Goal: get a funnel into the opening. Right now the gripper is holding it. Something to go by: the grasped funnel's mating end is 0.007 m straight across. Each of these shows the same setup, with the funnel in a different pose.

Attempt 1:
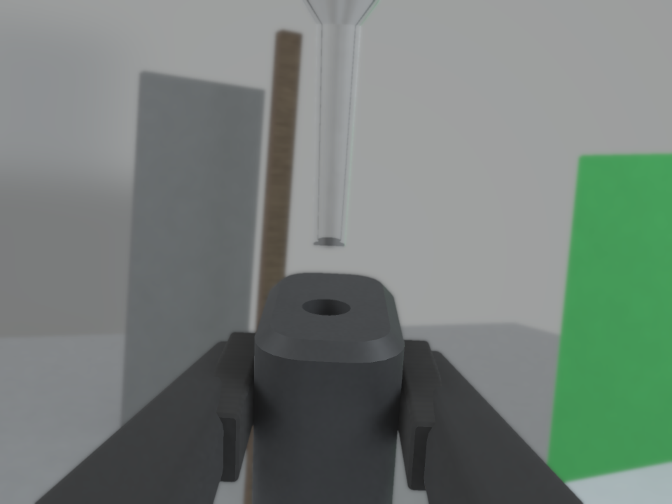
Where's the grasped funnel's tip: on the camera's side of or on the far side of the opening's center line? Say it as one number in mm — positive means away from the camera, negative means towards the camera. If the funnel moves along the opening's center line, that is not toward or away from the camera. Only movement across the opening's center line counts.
0.0
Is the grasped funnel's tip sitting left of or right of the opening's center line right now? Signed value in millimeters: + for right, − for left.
0.0
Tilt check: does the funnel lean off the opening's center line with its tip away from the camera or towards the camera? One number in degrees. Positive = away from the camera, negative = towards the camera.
0.0
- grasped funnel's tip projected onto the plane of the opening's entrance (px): [326, 307]

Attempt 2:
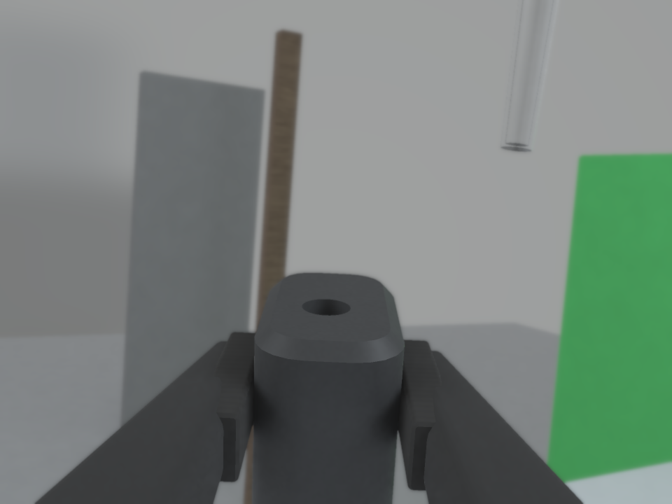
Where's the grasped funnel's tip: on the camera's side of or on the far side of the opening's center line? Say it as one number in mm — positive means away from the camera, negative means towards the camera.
12.5
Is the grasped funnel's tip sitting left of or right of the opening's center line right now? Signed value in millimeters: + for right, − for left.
30.5
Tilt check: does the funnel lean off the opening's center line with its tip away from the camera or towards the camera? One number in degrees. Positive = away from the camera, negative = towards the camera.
2.9
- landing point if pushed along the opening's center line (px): [499, 299]

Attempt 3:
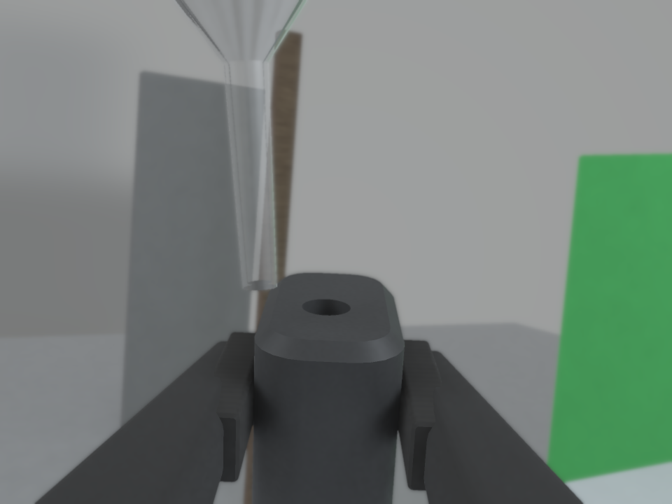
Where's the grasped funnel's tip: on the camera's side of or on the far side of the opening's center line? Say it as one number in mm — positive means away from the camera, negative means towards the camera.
-5.9
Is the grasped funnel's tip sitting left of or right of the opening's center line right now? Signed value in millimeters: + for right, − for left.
-11.2
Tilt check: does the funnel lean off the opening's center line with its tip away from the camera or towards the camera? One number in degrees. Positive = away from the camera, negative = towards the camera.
-6.9
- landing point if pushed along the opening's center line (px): [259, 317]

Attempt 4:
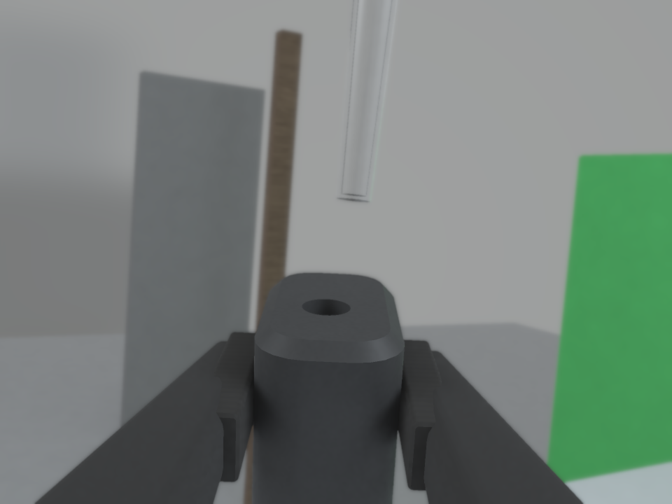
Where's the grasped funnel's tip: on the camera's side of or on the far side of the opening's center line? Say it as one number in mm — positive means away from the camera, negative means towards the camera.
-5.7
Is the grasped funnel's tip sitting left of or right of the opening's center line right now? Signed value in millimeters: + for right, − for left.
3.6
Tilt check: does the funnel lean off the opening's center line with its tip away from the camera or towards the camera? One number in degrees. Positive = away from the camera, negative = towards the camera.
-5.9
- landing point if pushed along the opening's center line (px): [346, 319]

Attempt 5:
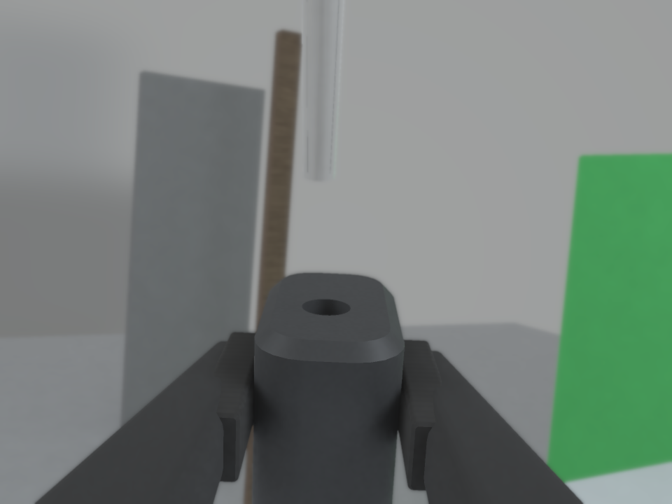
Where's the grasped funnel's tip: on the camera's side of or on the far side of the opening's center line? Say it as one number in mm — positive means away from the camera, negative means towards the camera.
5.4
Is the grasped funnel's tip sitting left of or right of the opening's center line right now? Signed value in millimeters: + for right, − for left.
-2.2
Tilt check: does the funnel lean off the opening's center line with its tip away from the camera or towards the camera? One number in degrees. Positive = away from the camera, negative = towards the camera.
7.2
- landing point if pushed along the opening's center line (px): [314, 296]

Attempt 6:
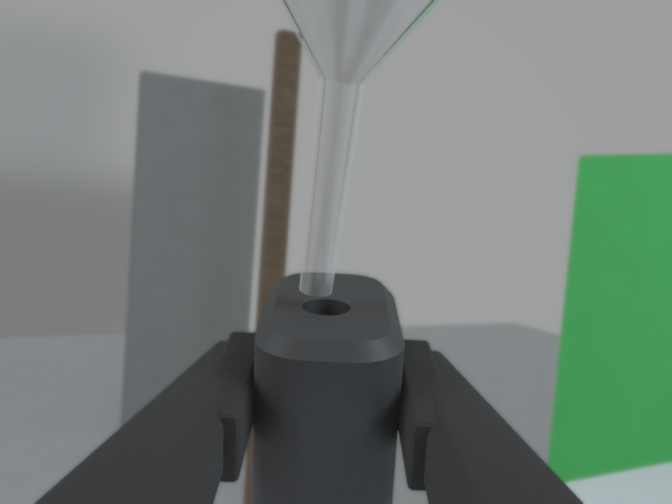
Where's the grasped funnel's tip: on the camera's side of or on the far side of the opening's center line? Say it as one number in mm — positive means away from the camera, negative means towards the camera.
0.0
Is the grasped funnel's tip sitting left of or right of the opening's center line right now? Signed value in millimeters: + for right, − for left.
-2.0
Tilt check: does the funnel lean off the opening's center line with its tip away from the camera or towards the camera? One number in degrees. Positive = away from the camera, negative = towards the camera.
2.0
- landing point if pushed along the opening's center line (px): [314, 306]

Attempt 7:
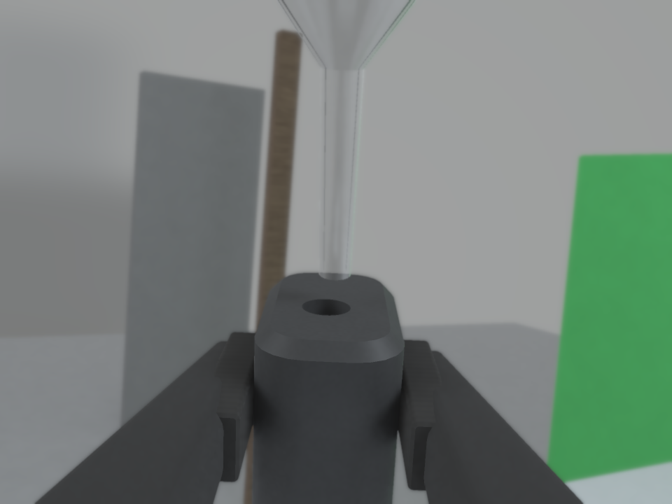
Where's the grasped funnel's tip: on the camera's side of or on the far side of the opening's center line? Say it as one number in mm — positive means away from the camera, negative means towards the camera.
3.4
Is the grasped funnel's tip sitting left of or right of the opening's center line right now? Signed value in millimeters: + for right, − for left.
1.2
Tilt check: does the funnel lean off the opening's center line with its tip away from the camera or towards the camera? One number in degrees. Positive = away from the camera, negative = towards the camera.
6.5
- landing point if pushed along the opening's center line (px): [333, 300]

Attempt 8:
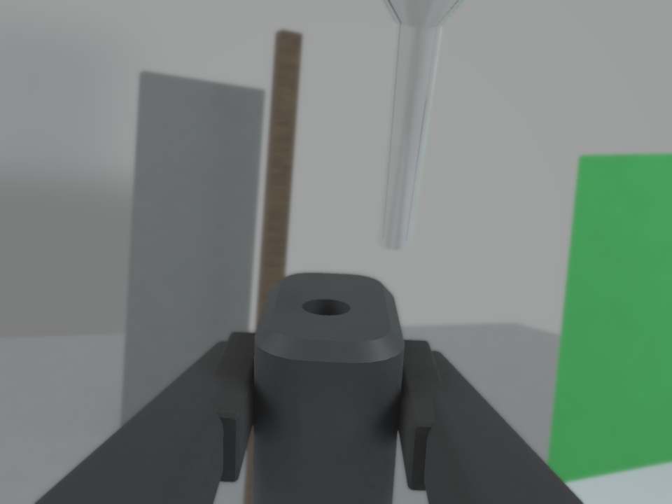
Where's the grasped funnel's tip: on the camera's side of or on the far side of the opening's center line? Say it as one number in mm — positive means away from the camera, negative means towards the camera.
-0.2
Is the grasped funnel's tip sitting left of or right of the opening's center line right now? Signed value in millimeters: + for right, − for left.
10.9
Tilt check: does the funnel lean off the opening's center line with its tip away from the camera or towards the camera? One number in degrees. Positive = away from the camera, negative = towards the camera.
11.1
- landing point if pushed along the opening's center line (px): [389, 311]
